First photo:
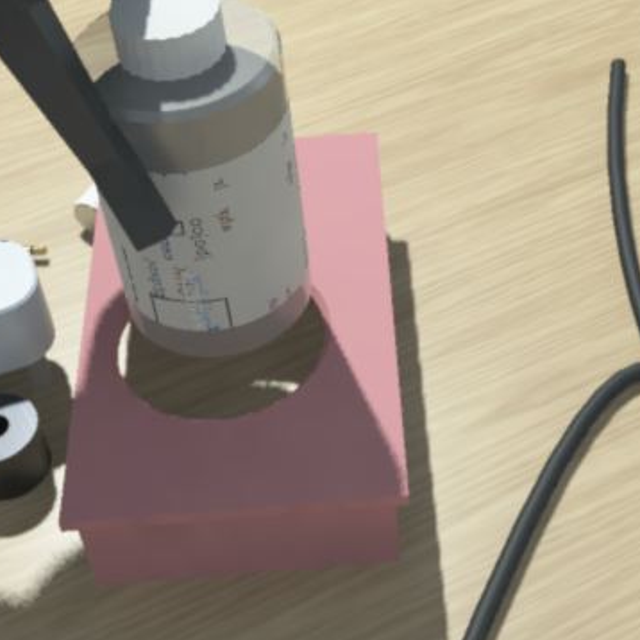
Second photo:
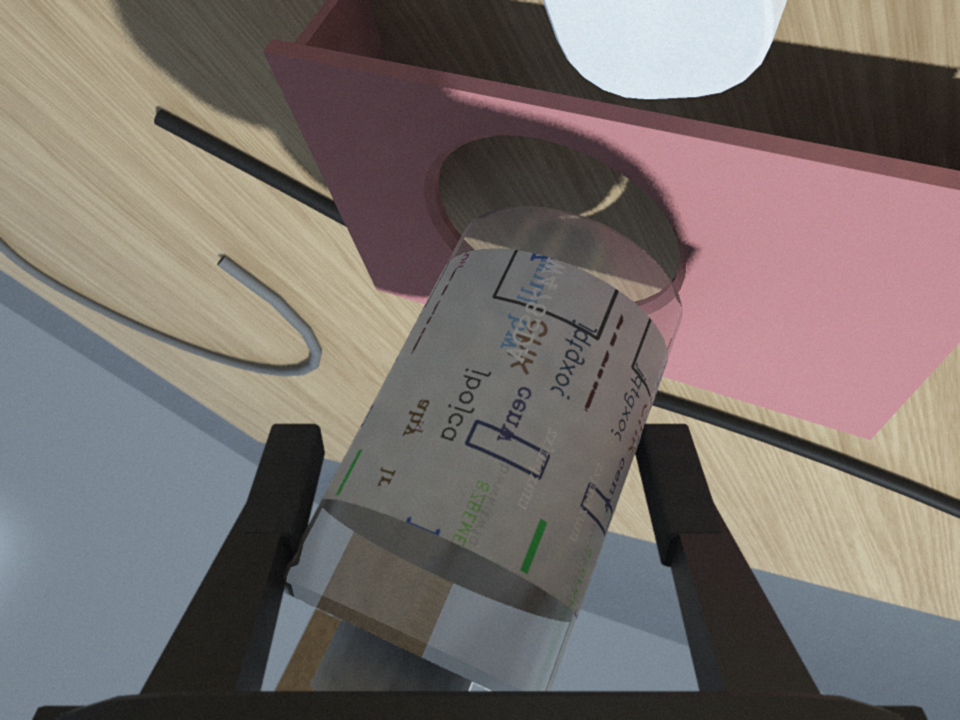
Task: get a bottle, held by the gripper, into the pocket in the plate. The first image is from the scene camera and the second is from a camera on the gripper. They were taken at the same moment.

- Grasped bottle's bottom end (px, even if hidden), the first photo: [221, 293]
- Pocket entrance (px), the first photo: [220, 333]
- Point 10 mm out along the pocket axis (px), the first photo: [215, 310]
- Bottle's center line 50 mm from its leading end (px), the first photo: [195, 163]
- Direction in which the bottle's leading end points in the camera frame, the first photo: [0.04, 0.67, 0.74]
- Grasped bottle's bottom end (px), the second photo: [569, 280]
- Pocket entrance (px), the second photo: [548, 240]
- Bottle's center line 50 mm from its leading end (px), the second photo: [485, 472]
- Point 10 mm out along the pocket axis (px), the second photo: [533, 273]
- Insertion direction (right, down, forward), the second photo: [0.40, -0.83, 0.39]
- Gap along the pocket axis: 9 mm
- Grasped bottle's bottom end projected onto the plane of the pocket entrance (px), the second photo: [581, 252]
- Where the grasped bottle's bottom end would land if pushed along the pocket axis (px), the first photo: [225, 313]
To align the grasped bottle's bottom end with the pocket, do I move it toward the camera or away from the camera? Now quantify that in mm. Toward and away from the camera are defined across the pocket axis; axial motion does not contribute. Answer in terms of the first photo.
Toward, 8 mm
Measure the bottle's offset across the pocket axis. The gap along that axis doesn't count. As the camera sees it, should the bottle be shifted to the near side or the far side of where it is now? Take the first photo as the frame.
the near side
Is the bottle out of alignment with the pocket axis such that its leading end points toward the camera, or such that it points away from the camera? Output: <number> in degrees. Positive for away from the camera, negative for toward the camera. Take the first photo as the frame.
0.0
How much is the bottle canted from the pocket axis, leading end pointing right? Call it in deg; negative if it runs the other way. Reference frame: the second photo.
0.0
